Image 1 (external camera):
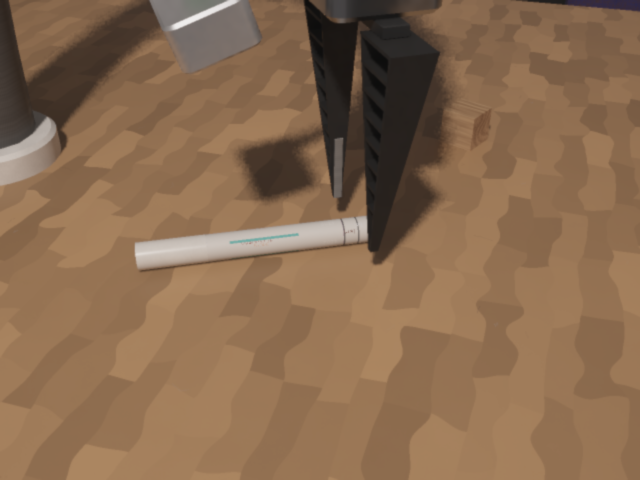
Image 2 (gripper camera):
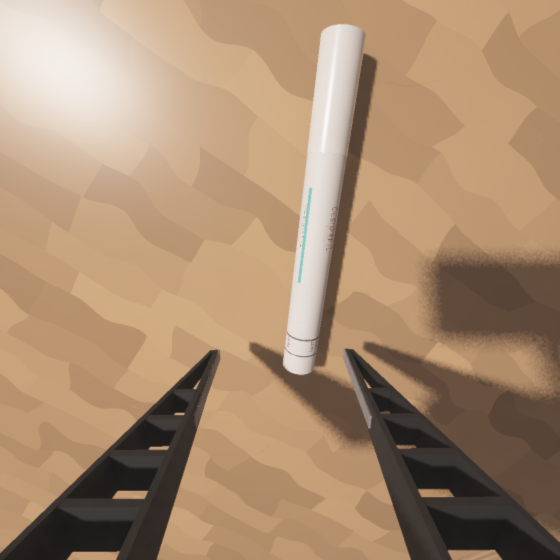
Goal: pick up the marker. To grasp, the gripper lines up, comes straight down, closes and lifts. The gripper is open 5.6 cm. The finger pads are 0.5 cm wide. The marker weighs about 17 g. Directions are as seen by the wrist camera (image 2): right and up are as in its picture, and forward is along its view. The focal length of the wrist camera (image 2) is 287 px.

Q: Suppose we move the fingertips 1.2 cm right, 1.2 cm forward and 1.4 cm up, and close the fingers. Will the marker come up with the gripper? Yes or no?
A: Yes
